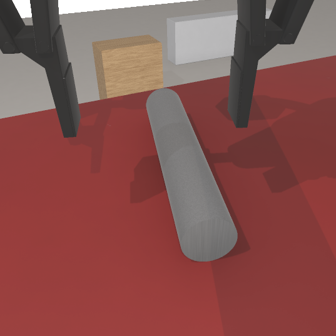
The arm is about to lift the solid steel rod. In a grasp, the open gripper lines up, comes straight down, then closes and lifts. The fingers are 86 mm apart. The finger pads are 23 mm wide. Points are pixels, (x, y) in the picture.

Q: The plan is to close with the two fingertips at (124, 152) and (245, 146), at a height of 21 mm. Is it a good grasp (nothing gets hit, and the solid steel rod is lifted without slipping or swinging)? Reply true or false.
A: false
